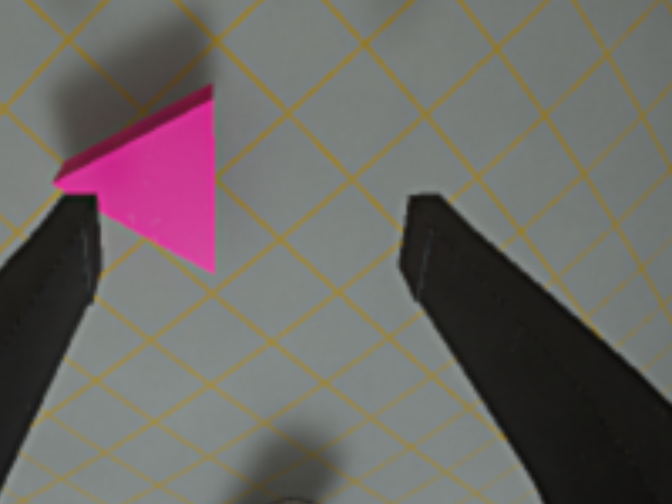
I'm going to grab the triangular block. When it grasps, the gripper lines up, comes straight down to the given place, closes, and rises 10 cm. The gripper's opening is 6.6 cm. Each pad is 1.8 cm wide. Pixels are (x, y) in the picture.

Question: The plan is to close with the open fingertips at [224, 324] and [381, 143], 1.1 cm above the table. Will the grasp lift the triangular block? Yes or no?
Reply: No
